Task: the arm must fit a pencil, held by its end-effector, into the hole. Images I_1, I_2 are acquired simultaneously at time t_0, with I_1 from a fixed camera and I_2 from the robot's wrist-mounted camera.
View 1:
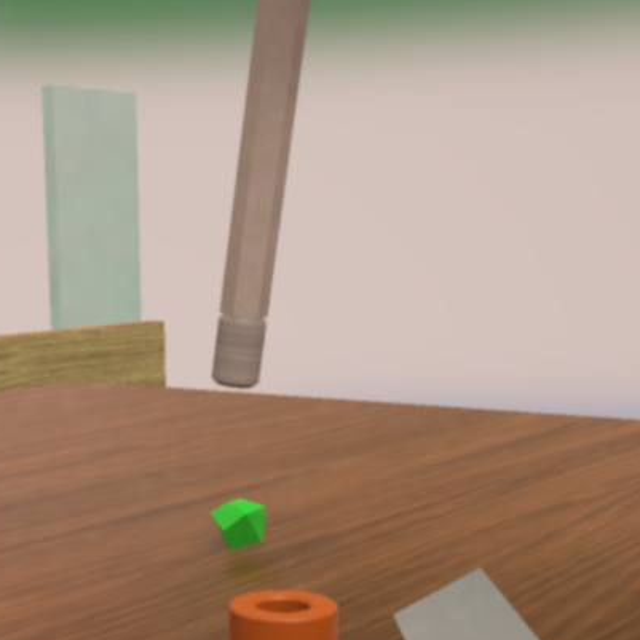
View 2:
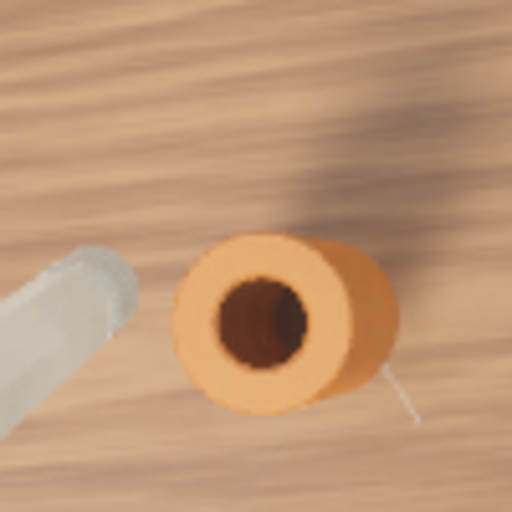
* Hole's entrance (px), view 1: (283,604)
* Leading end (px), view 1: (234,384)
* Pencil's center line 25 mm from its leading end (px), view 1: (251,251)
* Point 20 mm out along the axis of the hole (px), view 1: (283,506)
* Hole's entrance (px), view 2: (261,323)
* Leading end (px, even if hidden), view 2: (96,290)
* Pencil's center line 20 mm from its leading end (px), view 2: (56,321)
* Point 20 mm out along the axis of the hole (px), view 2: (232,325)
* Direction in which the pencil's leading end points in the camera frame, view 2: [0.04, -0.17, 0.98]
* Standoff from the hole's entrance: 44.7 mm
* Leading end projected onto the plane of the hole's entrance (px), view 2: (181,290)
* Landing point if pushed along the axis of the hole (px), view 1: (236,610)
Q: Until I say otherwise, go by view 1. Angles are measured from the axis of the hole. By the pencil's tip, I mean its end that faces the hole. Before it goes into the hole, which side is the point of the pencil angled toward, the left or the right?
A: It's angled toward the left.
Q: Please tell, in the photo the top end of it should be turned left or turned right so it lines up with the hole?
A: left
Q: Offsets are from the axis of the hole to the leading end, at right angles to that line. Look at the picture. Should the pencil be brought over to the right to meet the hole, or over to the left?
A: right
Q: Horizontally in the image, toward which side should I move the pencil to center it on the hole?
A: The right.
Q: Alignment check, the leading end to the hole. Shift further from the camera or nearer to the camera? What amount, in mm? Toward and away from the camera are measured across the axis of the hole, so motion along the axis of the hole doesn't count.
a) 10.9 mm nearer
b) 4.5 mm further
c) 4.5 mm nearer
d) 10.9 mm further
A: b
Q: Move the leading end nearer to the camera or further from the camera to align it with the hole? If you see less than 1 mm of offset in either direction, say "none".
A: Further
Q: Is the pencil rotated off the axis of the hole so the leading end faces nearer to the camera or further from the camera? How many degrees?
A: 4 degrees further
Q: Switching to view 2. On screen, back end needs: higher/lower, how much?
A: Higher, 8°
